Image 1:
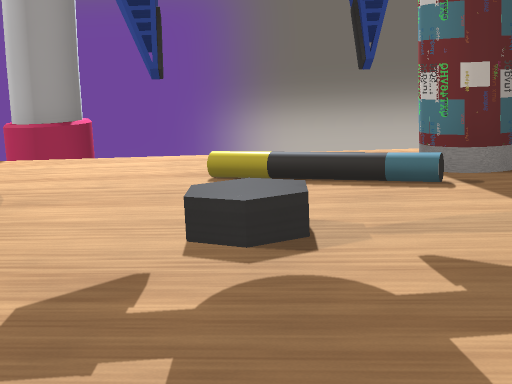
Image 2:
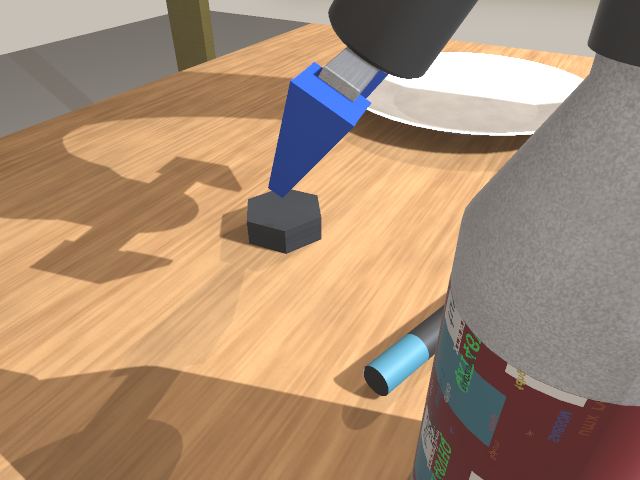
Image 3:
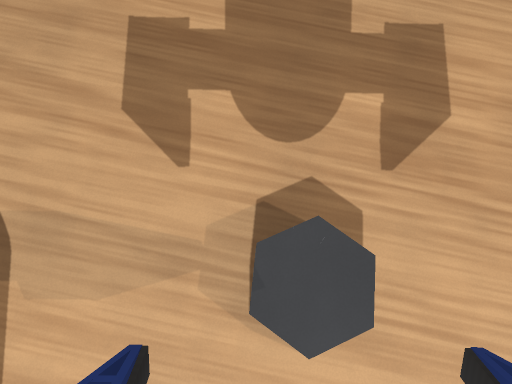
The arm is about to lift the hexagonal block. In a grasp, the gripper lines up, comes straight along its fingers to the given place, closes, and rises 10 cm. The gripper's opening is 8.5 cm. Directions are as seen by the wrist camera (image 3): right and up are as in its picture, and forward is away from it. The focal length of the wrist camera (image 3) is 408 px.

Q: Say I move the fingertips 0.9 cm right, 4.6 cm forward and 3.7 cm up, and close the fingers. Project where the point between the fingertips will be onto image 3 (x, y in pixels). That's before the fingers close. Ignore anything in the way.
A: (316, 215)

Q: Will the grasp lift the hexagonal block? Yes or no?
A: No

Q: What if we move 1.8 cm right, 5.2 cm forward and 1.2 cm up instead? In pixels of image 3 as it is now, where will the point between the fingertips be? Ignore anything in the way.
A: (335, 275)

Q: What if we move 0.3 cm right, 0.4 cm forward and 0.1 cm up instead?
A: (315, 349)
